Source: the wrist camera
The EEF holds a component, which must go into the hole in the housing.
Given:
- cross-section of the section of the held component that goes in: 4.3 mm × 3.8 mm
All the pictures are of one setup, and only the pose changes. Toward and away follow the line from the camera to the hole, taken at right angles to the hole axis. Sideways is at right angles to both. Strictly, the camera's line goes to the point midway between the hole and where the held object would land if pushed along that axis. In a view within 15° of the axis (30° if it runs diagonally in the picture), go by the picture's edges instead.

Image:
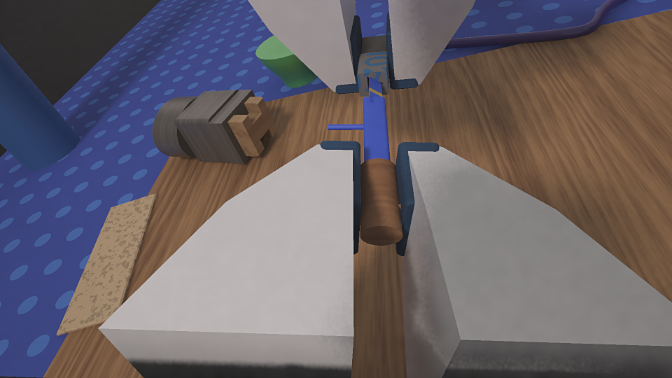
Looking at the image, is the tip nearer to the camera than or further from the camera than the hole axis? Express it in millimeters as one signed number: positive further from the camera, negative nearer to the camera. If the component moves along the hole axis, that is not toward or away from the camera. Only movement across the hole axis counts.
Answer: -1.3
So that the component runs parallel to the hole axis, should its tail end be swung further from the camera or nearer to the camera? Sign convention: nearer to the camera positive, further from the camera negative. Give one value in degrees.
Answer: -1
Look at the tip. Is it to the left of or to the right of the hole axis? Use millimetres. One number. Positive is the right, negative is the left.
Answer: -0.2

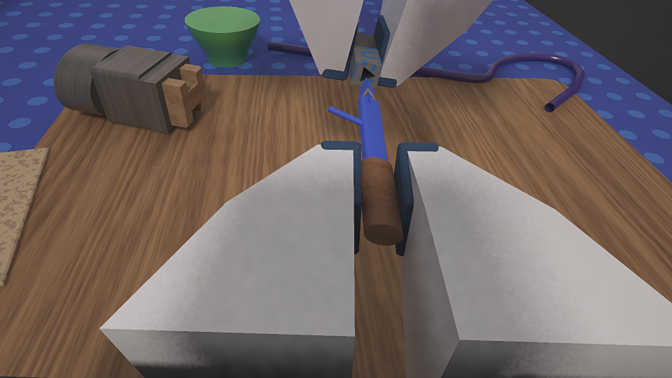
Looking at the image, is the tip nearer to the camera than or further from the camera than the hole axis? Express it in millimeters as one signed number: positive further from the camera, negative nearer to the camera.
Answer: -4.4
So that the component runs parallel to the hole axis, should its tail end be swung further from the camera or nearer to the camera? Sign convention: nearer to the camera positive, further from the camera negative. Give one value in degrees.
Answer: 1
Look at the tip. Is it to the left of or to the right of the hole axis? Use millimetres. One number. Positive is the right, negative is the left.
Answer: -0.5

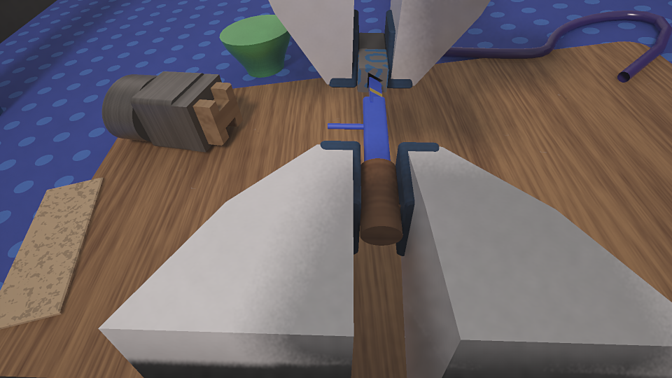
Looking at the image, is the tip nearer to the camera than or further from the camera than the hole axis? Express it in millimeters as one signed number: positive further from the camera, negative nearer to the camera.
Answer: 0.0
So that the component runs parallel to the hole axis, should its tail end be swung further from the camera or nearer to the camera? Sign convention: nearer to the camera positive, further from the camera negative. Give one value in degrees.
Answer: 0
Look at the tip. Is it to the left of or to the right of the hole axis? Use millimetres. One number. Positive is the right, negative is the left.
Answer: 0.0

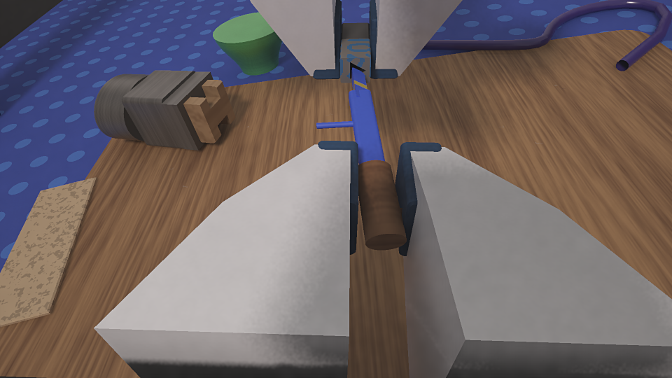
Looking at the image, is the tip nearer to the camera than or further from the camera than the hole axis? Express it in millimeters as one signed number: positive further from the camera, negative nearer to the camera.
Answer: 0.0
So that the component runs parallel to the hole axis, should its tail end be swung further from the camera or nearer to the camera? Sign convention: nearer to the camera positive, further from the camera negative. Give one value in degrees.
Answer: 6
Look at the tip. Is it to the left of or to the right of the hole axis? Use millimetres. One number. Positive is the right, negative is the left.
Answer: 0.0

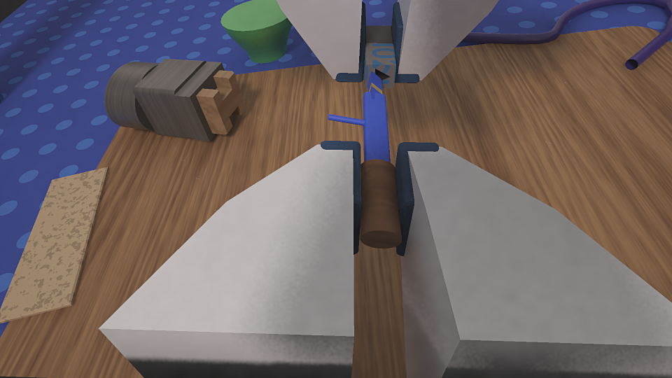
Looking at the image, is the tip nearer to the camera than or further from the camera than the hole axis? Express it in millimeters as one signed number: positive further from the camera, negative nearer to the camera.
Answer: -0.8
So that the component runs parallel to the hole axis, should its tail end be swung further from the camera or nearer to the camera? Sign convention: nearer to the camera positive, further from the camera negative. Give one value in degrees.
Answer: 0
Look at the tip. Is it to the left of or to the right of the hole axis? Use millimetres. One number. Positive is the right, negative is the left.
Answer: -2.0

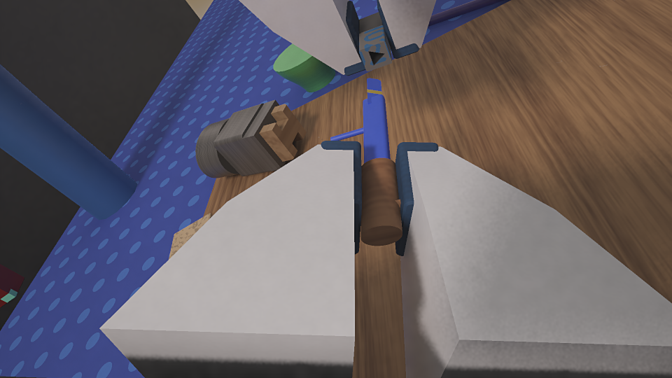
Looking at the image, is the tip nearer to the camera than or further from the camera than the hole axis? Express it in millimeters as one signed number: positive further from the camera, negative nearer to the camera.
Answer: -0.2
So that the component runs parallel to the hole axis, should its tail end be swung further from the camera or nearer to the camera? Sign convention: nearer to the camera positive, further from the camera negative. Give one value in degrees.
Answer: 0
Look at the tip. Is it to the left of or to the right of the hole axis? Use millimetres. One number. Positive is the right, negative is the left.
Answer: -1.3

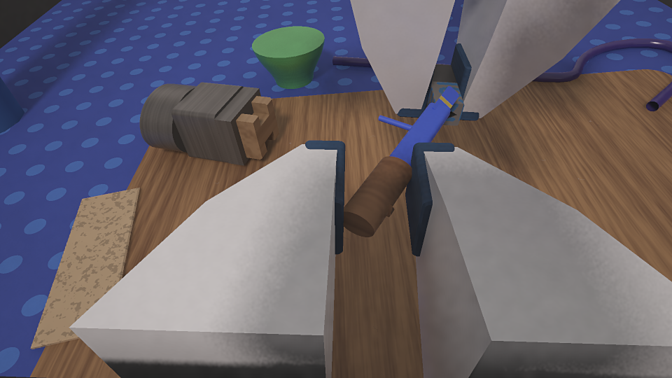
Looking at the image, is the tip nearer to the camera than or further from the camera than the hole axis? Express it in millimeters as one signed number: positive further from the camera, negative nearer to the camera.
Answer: -8.0
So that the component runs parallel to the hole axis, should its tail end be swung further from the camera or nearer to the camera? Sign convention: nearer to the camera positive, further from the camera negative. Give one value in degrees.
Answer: -13
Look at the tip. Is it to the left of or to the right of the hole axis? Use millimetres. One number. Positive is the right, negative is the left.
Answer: 3.5

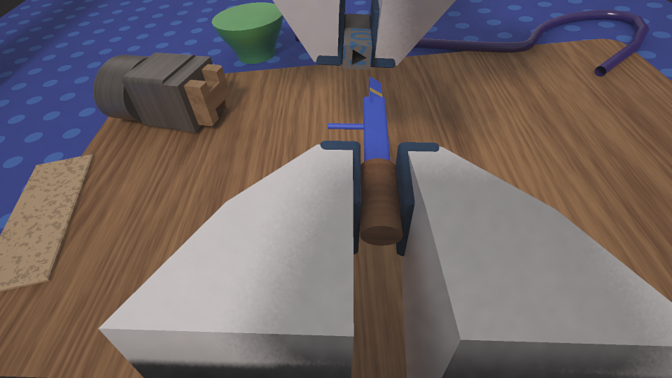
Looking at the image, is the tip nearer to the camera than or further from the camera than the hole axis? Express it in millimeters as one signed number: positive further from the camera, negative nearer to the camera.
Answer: 2.2
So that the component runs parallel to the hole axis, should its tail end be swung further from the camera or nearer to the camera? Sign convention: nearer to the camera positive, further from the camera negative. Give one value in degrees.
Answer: 0
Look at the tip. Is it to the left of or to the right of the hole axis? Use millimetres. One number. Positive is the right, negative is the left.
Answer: 4.7
